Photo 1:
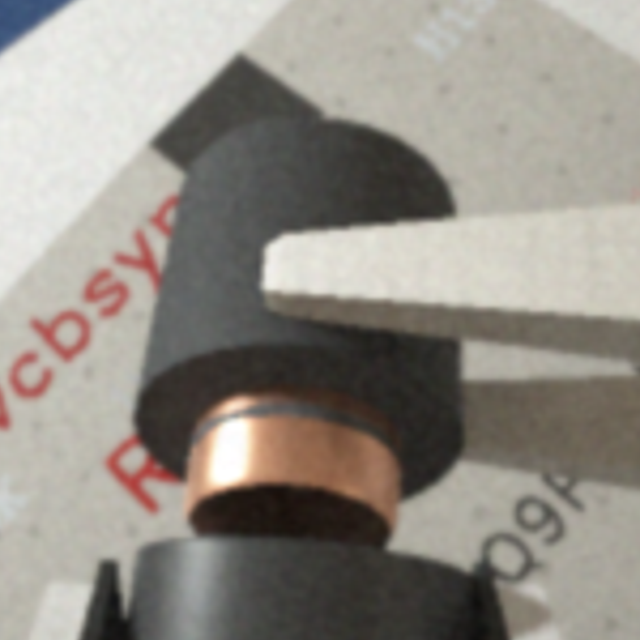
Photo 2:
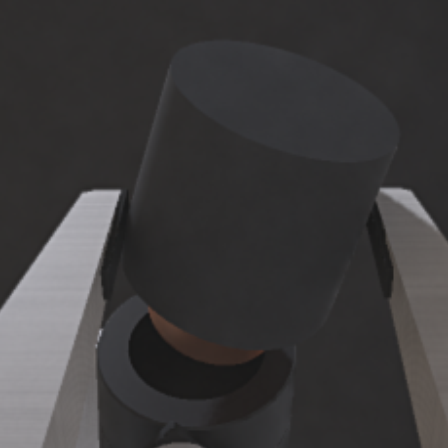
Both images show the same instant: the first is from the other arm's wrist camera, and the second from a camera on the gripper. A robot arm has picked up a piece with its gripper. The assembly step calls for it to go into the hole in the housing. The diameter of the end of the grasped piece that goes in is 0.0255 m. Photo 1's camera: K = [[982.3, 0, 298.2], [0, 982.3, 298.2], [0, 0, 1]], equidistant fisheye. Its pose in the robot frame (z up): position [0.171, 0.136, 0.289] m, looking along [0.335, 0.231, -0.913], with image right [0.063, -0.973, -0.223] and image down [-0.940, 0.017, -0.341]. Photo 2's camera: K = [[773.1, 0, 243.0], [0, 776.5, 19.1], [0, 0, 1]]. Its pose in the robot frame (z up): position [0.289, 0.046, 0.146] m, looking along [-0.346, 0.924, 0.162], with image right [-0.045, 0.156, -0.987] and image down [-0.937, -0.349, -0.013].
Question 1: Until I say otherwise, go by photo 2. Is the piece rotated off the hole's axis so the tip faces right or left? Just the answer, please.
left
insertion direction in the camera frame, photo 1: [-0.08, 0.91, -0.42]
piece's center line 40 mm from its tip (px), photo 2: [270, 139]
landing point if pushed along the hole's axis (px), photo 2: [209, 336]
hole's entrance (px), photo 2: [197, 344]

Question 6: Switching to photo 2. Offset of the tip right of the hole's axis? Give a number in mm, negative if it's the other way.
2

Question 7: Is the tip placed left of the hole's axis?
no
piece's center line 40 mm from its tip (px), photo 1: [312, 270]
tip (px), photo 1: [289, 530]
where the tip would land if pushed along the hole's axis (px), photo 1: [286, 571]
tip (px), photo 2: [209, 315]
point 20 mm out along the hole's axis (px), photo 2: [199, 259]

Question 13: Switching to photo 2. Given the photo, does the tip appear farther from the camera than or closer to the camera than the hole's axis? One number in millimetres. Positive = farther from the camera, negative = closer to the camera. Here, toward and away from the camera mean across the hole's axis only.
2

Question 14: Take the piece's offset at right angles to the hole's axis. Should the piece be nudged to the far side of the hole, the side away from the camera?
No
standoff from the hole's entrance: 5 mm
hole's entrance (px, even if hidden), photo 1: [303, 569]
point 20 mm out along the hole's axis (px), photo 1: [317, 405]

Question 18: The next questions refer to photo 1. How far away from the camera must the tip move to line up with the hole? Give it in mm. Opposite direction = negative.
-2

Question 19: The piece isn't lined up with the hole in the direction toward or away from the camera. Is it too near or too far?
Too far
